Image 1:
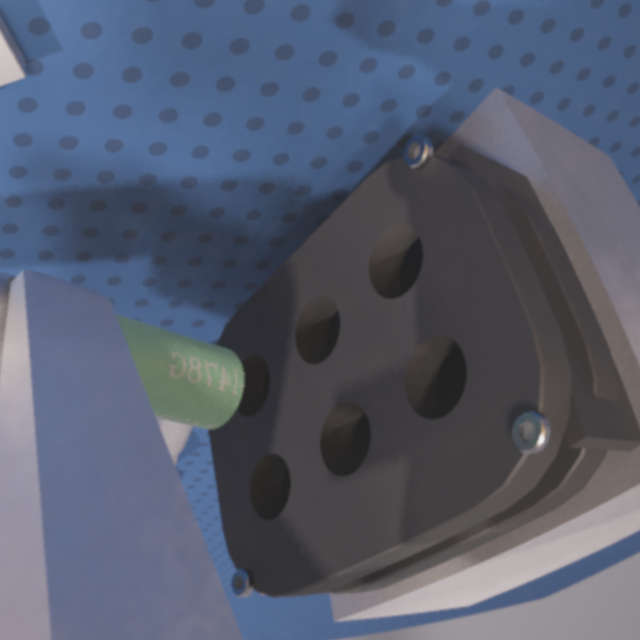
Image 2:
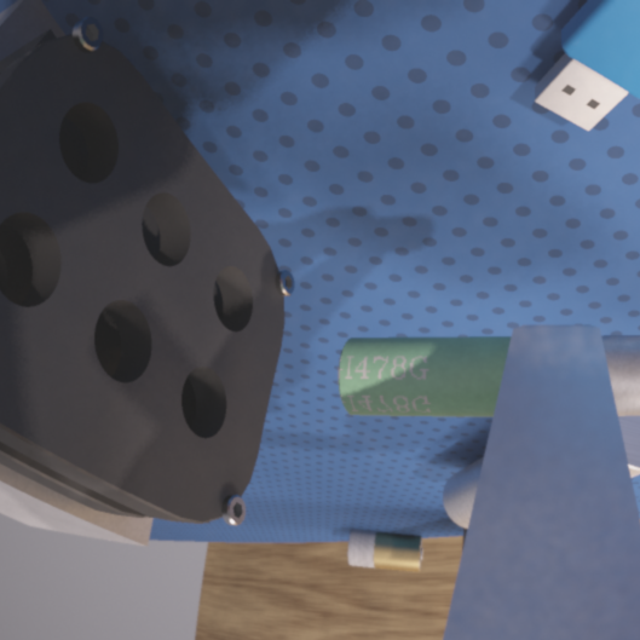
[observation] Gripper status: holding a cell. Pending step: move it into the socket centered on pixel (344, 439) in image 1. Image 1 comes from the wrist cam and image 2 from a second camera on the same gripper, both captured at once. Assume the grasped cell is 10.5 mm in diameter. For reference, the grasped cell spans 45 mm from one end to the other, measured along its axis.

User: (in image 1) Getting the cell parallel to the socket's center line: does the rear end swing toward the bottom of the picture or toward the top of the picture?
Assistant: Down
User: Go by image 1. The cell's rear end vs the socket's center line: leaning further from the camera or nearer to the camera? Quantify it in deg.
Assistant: Nearer, 8 degrees
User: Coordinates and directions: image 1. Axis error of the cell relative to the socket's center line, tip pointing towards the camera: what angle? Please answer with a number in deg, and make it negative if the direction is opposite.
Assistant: -8
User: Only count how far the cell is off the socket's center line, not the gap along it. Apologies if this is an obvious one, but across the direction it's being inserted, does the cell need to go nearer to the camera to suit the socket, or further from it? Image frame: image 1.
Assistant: further
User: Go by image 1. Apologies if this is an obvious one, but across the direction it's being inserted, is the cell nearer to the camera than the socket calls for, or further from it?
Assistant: nearer
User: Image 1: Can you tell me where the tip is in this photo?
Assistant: [216, 389]
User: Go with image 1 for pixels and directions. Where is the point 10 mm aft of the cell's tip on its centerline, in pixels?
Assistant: [155, 372]
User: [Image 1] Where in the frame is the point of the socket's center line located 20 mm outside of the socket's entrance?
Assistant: [247, 429]
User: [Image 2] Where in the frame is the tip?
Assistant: [350, 376]
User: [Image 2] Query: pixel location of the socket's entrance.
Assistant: [124, 341]
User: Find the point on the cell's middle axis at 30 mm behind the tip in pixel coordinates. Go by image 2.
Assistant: [572, 376]
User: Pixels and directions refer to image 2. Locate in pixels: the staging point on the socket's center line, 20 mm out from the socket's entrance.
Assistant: [221, 329]
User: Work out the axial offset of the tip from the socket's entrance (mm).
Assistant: 34 mm
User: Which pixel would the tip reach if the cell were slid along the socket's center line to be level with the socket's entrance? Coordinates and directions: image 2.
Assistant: [171, 387]
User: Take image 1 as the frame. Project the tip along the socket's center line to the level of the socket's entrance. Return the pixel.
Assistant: [398, 413]
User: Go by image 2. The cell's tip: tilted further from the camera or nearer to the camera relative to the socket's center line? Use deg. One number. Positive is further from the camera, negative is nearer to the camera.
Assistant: -8
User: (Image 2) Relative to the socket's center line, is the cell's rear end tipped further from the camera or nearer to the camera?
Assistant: Further
